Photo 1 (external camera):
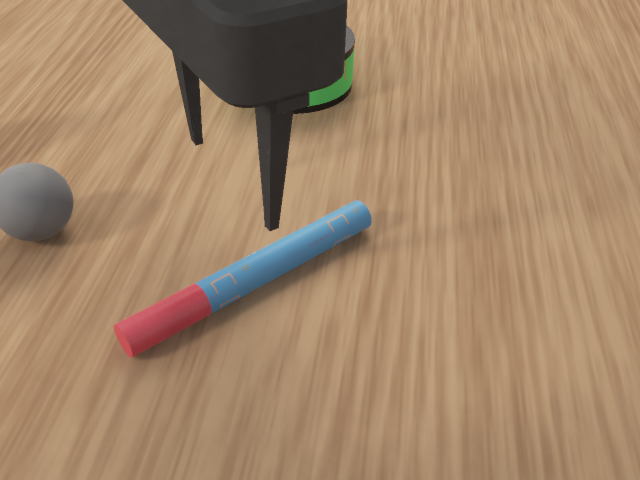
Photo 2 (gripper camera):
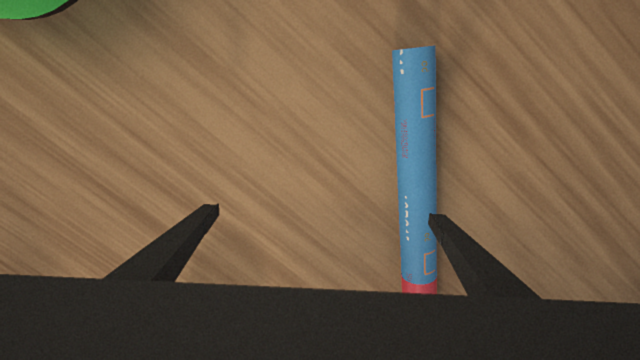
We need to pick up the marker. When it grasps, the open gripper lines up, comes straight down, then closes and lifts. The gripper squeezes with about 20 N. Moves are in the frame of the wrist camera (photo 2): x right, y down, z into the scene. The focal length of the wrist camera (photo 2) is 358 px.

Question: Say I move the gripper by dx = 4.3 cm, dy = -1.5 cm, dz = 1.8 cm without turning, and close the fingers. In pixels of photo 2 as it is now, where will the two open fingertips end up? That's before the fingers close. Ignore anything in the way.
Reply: (331, 169) and (516, 177)

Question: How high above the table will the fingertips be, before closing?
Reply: 0.8 cm

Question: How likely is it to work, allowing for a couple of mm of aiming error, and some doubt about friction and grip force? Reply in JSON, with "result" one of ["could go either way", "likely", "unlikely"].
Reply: {"result": "likely"}
